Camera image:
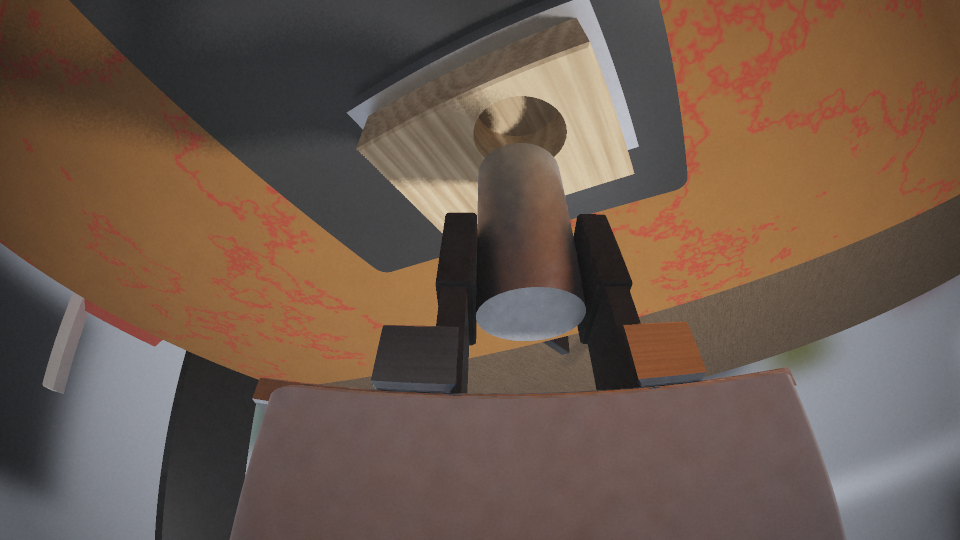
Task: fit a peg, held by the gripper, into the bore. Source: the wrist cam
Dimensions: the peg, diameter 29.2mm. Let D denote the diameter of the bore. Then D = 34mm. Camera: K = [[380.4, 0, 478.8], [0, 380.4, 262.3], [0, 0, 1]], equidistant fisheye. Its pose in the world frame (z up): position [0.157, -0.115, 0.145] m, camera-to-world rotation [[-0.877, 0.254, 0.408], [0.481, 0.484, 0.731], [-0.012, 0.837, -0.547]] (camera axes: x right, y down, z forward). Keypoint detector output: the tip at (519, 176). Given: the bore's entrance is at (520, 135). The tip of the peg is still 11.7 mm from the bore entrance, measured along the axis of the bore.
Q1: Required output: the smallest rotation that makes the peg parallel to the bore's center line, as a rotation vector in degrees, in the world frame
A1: [-3, 2, 0]

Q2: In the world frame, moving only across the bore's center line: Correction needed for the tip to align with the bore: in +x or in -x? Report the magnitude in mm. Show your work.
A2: Move right ≈ 1.8 mm, along [-0.94, 0.35, 0.00]
Move away from the camera ≈ -9.3 mm, along [0.35, 0.94, 0.00]
x: 1.8 × -0.94 + -9.3 × 0.35 = -4.9 mm
Answer: 4.9 mm -x

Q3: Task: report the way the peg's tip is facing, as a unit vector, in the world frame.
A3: [0.04, 0.06, -1.00]

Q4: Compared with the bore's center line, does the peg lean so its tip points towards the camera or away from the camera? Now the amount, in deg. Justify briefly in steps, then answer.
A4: Tip at (519, 176)
50 mm back along its center line: (529, 295)
If it were straight, that would be at (527, 301)
The difference has a component of 5.6 px towards the camera
At about 1.67 px/mm, that's 5.6 / 1.67 = 3.4 mm
Its back end leans asin(3.4 / 50) = 4° that way, so its tip points away from the camera
Answer: 4° away

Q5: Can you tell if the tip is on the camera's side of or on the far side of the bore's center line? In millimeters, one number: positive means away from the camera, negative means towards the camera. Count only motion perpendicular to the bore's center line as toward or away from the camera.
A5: 9.3
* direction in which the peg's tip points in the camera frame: [0.01, -0.80, 0.60]
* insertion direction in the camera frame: [0.01, -0.84, 0.55]
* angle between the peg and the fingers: 11°
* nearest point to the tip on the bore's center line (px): (522, 156)
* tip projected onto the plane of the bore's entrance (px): (517, 154)
